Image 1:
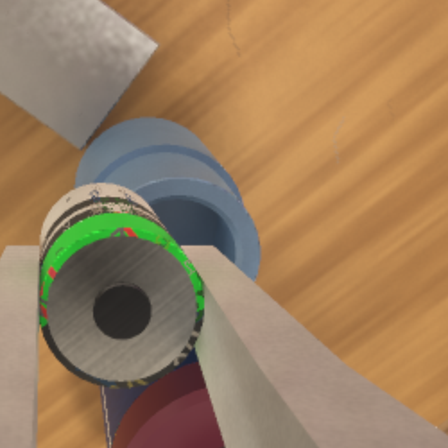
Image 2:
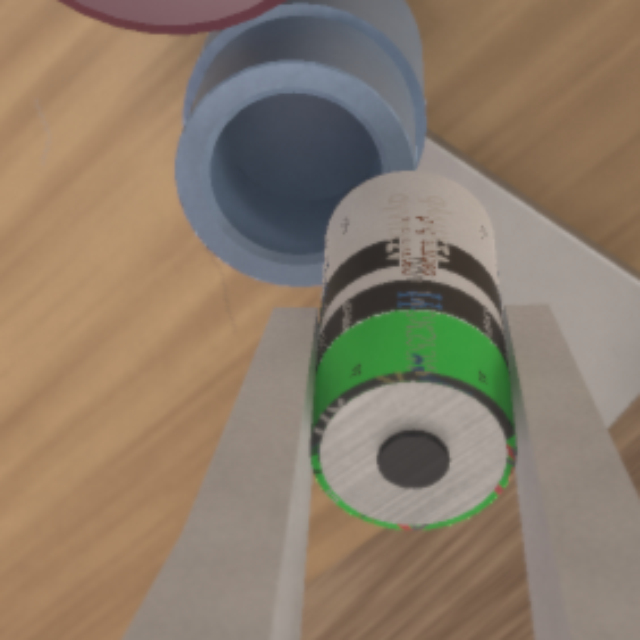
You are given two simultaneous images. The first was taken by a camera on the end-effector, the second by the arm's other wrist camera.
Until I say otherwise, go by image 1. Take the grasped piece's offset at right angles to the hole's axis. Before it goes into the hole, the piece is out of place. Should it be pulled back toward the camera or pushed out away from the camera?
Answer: Pushed out
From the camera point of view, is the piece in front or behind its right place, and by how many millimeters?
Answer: In front, 12.2 mm
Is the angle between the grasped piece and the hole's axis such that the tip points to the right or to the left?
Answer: left
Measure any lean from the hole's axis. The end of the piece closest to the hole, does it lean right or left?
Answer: It leans left.
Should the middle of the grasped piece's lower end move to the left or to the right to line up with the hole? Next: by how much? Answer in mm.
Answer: 14.8 mm right
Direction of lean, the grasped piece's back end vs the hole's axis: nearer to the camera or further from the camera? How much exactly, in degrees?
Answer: 6.5° nearer
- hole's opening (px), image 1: [176, 258]
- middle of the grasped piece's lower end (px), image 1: [100, 242]
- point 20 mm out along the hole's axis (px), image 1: [190, 292]
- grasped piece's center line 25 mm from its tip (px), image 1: [109, 270]
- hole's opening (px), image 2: [296, 179]
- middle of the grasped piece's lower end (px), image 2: [409, 244]
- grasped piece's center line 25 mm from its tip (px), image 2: [411, 339]
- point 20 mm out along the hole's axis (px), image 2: [287, 232]
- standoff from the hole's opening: 9.4 mm
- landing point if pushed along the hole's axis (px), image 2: [409, 219]
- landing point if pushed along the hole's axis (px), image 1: [98, 229]
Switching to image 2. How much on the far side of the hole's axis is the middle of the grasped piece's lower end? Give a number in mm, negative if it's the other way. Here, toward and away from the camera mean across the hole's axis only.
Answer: 5.4
